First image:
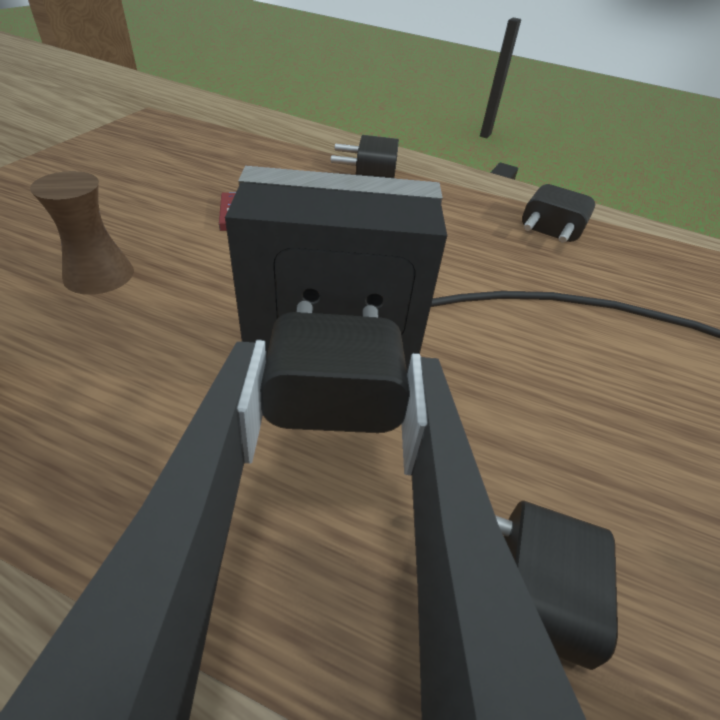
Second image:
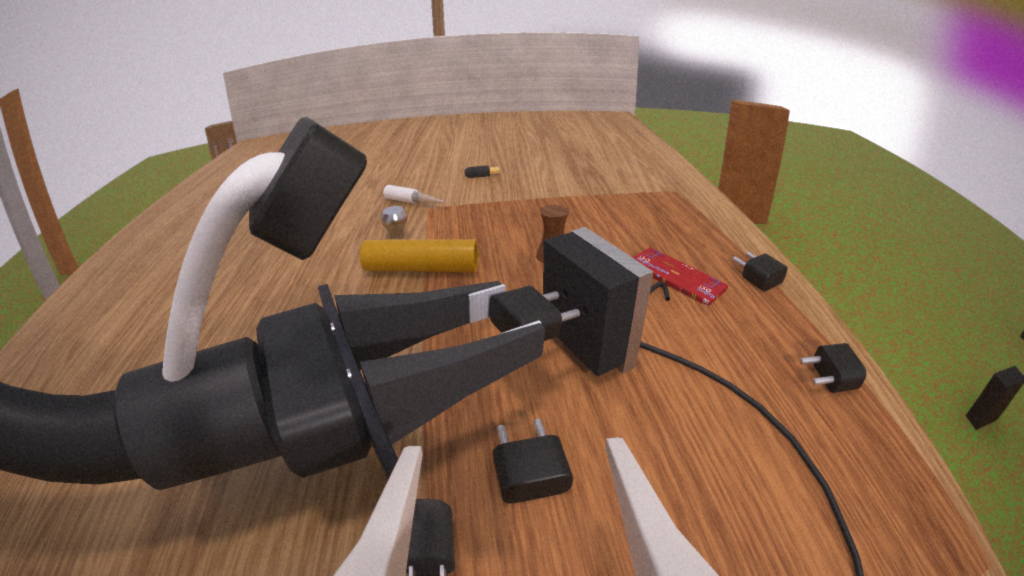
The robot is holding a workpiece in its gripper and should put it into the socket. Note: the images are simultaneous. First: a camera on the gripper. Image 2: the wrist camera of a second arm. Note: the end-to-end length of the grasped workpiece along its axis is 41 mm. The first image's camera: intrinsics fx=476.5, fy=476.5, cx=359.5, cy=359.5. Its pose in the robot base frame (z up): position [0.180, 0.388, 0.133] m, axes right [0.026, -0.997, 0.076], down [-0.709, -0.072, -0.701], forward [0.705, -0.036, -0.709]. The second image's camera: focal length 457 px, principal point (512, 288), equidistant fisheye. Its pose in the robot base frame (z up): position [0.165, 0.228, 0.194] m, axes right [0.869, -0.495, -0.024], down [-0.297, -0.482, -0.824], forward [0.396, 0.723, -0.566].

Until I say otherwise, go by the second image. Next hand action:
Tilt the workpiece's tail end 4° toward the bottom of the picture and 6° further from the camera, pivoting on its tip. Shift the workpiece 1.5 mm nearer to the camera. Then slide it straight in.
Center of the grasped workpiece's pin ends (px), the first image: (337, 308)
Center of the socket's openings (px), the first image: (342, 298)
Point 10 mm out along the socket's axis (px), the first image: (341, 320)
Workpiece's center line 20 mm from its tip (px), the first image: (336, 350)
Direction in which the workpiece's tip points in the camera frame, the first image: [-0.02, -0.62, 0.78]
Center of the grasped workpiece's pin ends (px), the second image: (567, 303)
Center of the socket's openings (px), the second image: (574, 301)
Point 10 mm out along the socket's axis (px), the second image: (559, 307)
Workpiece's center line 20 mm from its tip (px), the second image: (537, 312)
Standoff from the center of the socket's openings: 3.9 mm
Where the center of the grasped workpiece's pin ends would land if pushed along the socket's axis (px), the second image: (572, 301)
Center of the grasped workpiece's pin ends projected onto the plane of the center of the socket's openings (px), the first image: (338, 300)

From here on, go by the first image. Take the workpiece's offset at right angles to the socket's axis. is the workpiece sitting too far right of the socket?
no

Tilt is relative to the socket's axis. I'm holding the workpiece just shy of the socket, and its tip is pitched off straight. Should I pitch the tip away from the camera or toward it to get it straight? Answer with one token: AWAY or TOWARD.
TOWARD

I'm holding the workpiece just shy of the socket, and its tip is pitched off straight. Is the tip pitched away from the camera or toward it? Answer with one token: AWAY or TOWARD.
AWAY
